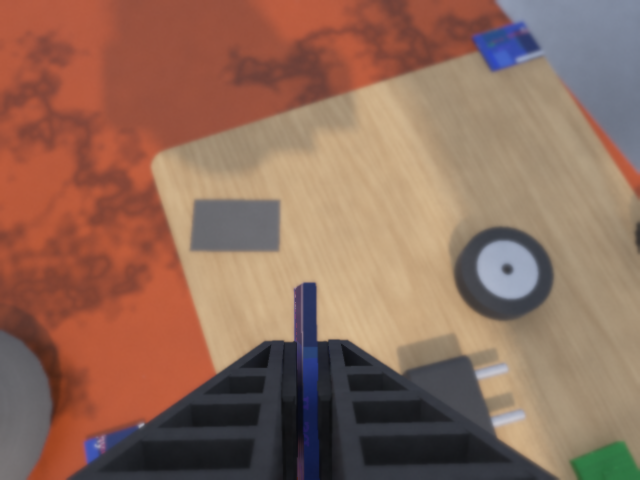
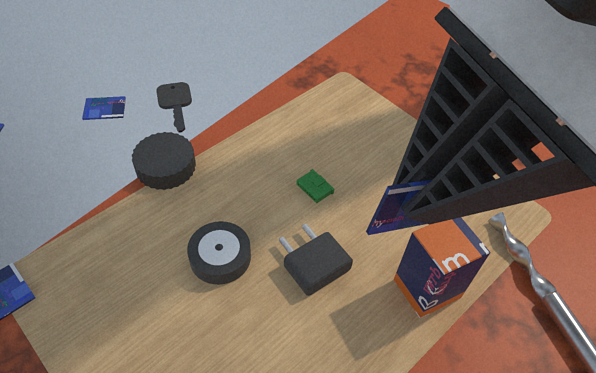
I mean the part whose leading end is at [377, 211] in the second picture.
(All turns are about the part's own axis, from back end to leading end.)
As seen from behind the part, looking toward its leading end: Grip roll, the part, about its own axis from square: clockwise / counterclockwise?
Clockwise
